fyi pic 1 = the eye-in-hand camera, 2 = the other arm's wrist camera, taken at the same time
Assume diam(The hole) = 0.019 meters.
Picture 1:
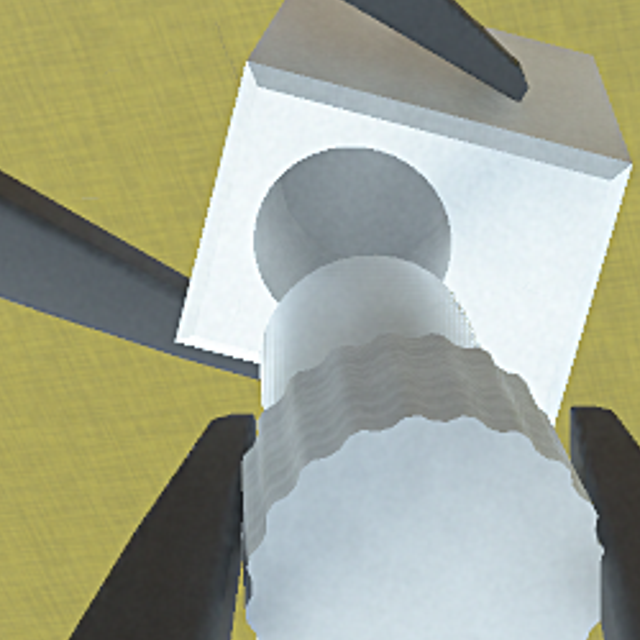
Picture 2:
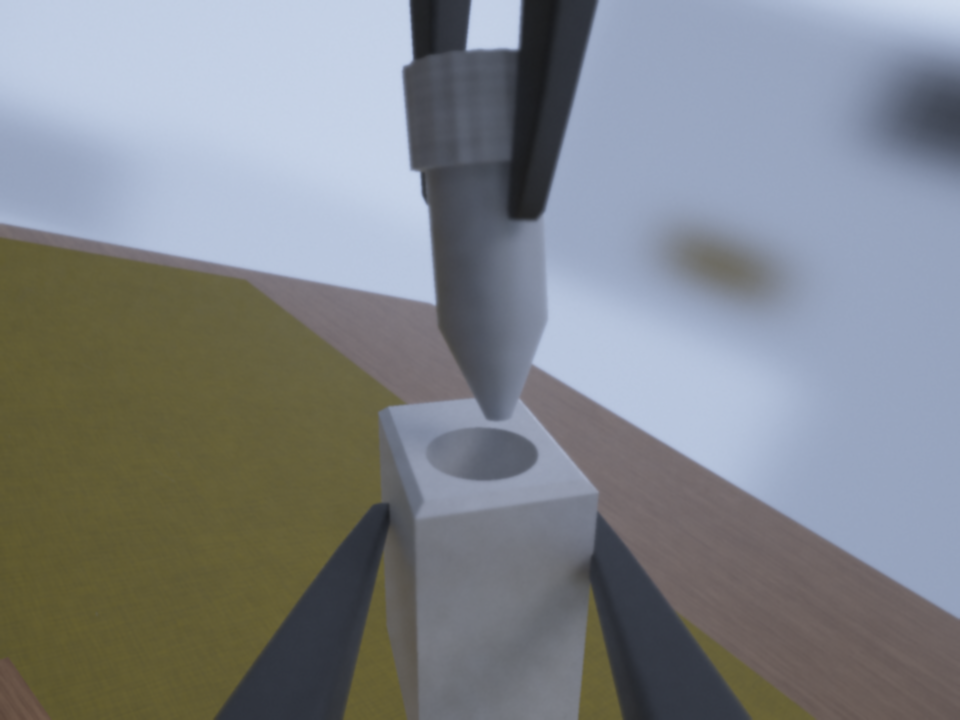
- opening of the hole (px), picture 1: x=352, y=242
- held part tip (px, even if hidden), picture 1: x=350, y=295
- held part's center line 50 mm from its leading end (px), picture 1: x=419, y=550
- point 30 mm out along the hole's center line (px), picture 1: x=327, y=359
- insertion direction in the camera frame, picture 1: [0.02, -0.18, 0.98]
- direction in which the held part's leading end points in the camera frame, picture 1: [-0.14, -0.18, 0.97]
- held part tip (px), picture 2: x=498, y=417
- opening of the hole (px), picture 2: x=482, y=452
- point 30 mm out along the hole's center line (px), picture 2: x=485, y=276
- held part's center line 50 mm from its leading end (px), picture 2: x=479, y=100
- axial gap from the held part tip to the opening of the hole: 6 mm
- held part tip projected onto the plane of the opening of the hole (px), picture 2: x=497, y=447
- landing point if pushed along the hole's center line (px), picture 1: x=354, y=275

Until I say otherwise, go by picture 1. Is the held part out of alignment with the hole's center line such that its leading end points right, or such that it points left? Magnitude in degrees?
left, 8.6 degrees

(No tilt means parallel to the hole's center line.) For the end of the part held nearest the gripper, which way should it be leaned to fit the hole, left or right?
left

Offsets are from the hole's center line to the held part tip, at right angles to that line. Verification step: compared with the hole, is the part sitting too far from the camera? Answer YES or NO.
YES

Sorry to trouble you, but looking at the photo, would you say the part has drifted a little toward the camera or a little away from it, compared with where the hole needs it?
away

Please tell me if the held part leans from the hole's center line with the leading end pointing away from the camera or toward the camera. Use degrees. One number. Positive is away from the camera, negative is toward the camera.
+2.0

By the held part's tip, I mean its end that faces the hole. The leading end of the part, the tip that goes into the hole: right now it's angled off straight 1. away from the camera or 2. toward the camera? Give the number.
1

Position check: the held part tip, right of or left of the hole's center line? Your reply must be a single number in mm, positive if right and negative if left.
+1

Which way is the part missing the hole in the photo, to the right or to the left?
It's missing it to the right.

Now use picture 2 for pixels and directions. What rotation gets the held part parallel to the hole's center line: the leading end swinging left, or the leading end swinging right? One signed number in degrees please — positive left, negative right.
+4.9

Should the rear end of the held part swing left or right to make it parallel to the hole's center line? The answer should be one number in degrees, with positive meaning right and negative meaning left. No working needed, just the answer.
+4.9

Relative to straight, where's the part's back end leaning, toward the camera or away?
It's leaning away from the camera.

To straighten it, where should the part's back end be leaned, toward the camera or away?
It should be leaned toward the camera.

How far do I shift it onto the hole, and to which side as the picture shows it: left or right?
3 mm to the left

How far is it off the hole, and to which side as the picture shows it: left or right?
3 mm to the right
